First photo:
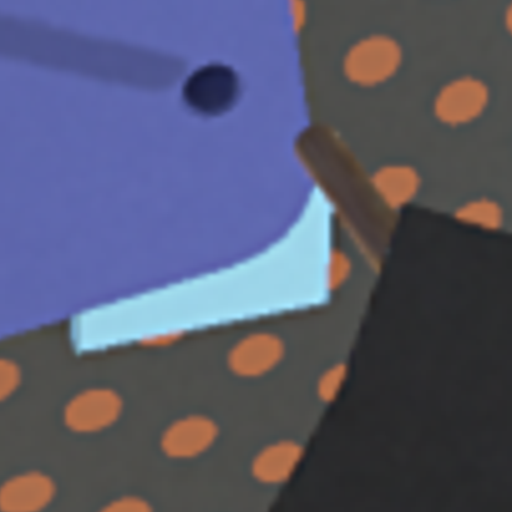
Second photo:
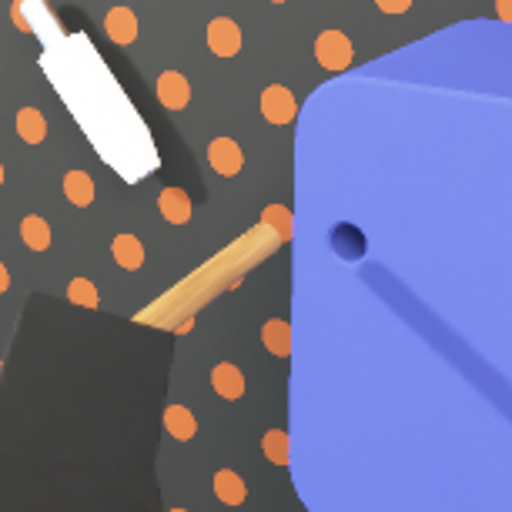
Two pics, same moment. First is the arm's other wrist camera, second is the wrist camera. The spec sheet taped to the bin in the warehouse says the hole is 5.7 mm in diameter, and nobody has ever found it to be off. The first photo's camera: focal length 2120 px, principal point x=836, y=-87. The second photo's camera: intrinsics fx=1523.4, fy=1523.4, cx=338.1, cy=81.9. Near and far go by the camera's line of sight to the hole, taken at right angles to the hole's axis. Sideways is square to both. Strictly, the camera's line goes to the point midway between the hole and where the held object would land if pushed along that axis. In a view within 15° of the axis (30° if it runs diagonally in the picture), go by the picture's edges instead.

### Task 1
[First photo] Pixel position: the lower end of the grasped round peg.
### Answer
x=315, y=142
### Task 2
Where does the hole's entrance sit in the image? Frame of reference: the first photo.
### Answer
x=211, y=90
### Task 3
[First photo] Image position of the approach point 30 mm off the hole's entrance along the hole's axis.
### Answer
x=293, y=280
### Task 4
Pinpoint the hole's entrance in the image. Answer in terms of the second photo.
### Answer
x=347, y=244
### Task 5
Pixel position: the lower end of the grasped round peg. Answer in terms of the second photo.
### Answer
x=267, y=236
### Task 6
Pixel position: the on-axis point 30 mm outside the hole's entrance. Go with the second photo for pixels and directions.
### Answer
x=237, y=316
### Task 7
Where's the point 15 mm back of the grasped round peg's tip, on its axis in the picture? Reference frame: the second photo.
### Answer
x=204, y=285
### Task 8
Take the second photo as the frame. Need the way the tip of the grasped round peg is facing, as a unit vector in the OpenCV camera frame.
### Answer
[0.51, -0.34, 0.79]
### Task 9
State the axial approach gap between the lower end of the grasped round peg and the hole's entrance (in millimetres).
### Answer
9.3
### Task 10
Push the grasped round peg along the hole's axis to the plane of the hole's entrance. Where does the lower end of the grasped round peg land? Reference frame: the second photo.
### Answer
x=300, y=217
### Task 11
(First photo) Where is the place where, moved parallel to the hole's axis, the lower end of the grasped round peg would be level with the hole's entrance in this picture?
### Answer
x=289, y=89
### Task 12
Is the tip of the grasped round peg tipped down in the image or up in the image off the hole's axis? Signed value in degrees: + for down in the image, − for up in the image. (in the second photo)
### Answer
-4
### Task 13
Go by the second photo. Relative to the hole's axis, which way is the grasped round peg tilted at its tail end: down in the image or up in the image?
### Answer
down
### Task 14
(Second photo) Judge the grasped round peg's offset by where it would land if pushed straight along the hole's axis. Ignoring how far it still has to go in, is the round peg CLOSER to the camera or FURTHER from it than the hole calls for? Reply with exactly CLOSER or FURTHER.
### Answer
FURTHER
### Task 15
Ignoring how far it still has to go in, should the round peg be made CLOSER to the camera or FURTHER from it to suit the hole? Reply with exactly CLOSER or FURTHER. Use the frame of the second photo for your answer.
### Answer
CLOSER
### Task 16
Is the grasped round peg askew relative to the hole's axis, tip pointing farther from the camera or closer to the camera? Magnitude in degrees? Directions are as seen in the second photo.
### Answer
8° closer
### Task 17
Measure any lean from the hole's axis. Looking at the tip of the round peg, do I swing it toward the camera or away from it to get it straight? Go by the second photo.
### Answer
Away
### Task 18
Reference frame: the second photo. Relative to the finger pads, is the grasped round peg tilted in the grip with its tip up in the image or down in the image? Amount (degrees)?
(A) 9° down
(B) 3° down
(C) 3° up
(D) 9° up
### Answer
D
